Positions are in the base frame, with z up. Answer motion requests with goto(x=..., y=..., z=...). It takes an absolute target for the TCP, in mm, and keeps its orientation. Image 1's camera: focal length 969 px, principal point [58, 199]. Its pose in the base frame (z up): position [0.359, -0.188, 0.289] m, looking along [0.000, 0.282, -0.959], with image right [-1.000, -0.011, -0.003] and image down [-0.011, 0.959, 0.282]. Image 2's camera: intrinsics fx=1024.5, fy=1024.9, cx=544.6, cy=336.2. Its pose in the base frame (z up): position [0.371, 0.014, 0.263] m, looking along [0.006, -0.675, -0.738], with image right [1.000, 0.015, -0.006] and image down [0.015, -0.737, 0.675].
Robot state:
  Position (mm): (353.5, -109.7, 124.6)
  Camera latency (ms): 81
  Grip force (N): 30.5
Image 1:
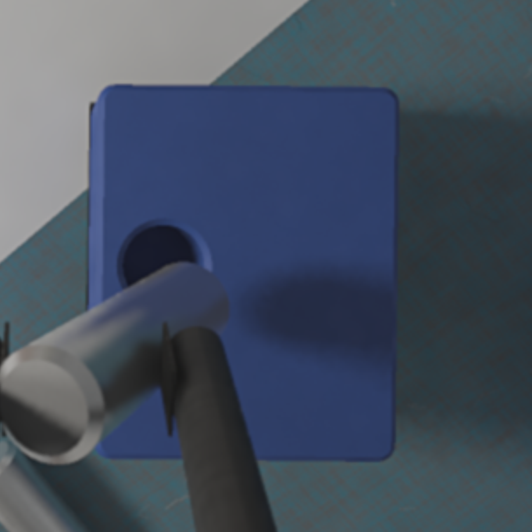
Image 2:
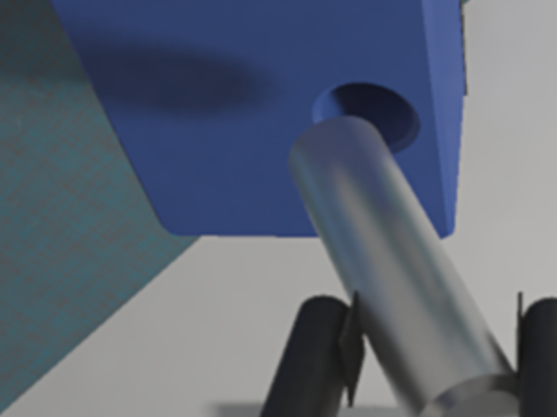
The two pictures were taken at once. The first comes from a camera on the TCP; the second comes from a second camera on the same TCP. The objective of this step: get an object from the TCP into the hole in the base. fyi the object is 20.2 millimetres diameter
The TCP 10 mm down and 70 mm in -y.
goto(x=353.5, y=-179.7, z=114.6)
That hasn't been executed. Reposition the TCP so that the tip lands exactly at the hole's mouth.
goto(x=357.8, y=-112.6, z=107.5)
